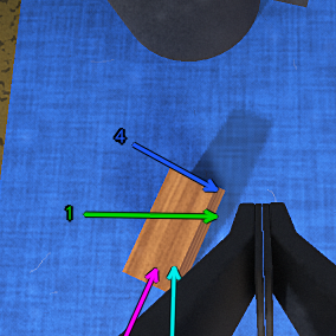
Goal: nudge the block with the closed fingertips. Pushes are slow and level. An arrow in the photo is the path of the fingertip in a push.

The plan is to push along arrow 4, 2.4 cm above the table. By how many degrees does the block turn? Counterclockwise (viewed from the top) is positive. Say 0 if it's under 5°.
-64
